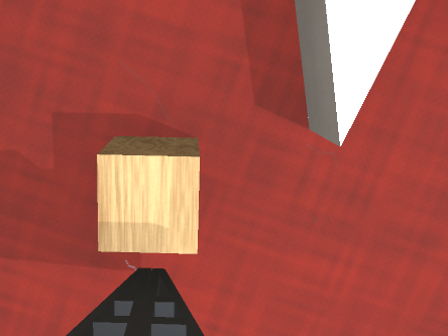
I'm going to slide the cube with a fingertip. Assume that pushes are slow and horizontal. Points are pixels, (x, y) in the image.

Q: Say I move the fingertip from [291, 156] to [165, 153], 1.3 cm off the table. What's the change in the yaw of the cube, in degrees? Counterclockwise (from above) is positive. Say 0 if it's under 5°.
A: 28
